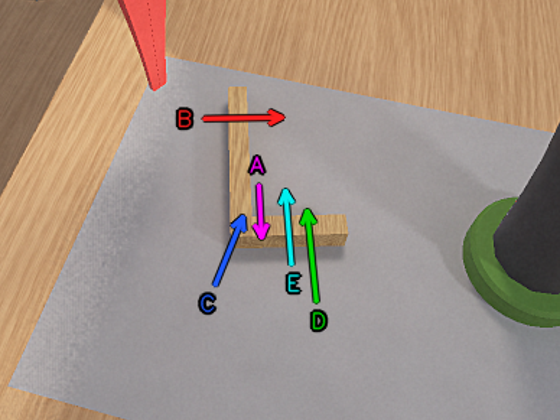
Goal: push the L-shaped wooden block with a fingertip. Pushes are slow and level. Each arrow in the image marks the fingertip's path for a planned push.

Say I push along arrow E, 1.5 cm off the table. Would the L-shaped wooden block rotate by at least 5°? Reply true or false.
true
